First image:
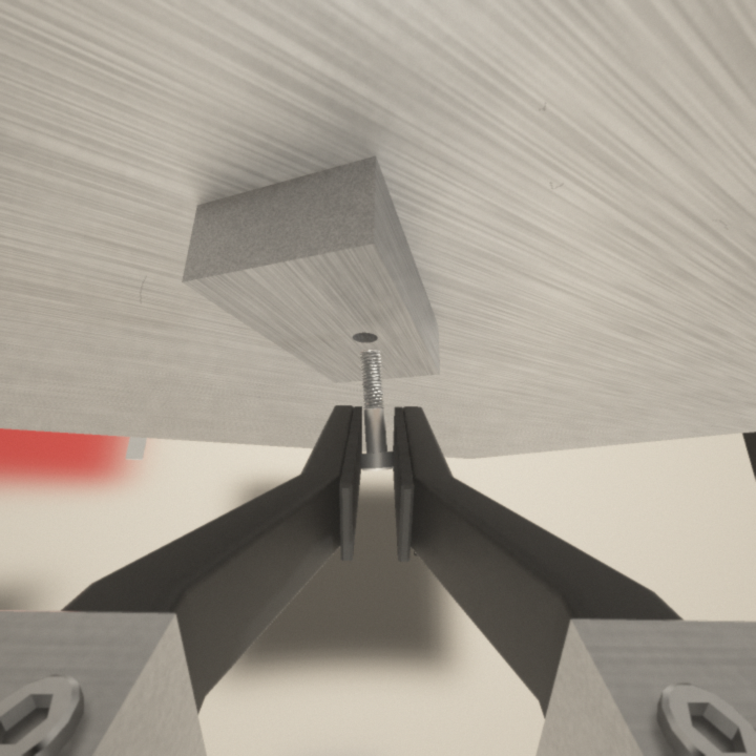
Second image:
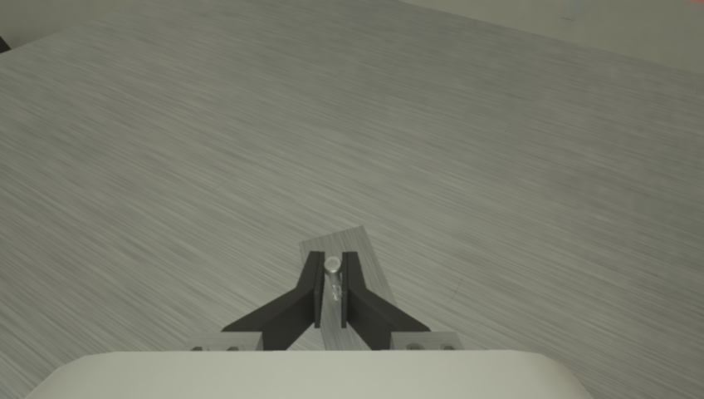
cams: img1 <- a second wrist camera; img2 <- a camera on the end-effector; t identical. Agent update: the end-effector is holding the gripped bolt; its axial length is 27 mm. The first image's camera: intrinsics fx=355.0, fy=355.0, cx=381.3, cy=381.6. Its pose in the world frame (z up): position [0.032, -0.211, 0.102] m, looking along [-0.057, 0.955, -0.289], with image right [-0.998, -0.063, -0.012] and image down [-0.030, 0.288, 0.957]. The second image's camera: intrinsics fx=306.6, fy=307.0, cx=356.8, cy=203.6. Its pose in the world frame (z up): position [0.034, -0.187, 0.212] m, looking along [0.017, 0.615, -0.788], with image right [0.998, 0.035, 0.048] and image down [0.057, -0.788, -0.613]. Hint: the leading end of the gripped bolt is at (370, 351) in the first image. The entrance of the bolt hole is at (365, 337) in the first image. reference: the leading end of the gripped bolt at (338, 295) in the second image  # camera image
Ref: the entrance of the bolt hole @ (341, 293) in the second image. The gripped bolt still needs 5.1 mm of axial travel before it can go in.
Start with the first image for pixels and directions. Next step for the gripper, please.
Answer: Swing the gripped bolt's tail end 5° to the left and 6° nearer to the camera, pivoting on its tip. Move the gripped bolt 1.3 mm to the left and 3.5 mm further from the camera. Then slide it straight in.
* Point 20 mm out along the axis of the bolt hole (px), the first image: (362, 416)
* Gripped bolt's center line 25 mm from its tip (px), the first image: (377, 458)
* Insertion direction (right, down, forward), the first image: [0.01, -0.96, 0.29]
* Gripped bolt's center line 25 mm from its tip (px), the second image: (333, 266)
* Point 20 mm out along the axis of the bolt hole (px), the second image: (341, 275)
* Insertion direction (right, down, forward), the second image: [-0.05, 0.61, 0.79]
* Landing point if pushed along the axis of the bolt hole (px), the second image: (338, 299)
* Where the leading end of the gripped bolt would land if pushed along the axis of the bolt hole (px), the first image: (370, 332)
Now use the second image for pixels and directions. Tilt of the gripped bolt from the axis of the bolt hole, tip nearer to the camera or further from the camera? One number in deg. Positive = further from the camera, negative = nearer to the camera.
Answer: -6
